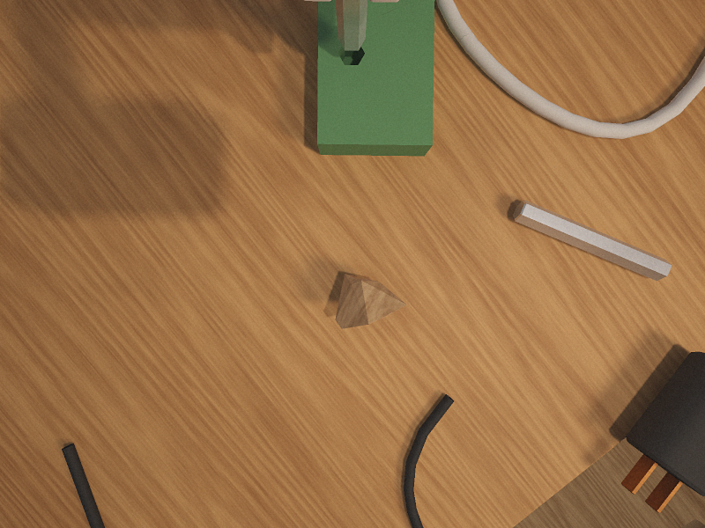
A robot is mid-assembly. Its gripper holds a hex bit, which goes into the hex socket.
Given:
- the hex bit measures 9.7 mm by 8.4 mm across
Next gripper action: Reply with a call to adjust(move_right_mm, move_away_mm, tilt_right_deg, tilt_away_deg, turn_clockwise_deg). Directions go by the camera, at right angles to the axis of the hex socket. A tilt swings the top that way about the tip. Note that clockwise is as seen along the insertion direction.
adjust(0.0, 0.0, 1, 0, 0)
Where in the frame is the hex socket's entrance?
(351, 53)
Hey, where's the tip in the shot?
(351, 39)
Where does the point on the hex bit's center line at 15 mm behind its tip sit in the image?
(351, 13)
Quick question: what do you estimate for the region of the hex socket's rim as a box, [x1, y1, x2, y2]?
[338, 41, 364, 65]
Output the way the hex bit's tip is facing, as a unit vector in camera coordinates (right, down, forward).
[0.00, -0.03, 1.00]
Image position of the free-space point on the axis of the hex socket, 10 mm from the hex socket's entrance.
(351, 38)
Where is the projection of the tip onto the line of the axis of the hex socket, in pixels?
(351, 39)
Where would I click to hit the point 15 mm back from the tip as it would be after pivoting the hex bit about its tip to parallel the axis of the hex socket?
(352, 13)
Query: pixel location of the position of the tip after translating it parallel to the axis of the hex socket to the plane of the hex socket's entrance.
(351, 53)
